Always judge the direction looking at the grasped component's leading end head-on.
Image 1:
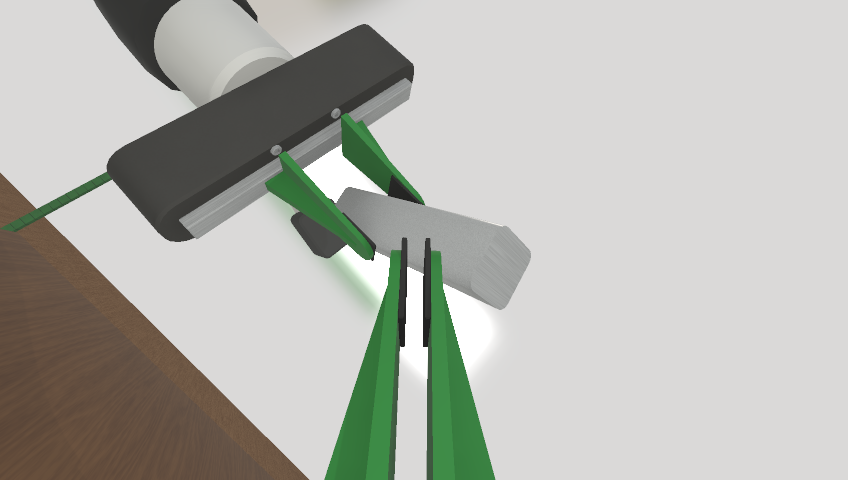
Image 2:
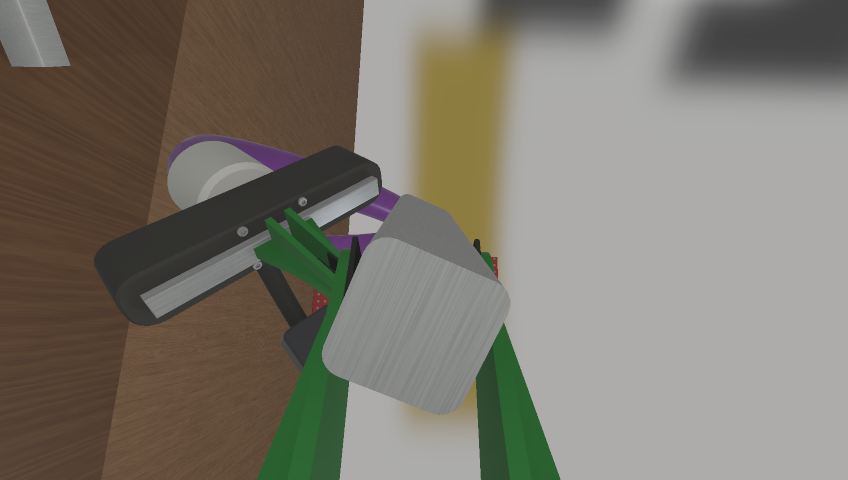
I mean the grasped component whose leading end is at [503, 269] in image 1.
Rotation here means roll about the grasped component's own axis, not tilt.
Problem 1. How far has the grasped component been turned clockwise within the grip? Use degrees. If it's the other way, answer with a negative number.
-22
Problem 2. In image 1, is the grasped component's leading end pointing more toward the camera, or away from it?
toward
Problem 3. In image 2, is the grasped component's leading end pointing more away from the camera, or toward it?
away
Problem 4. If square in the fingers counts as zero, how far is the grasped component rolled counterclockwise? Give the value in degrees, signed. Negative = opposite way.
22
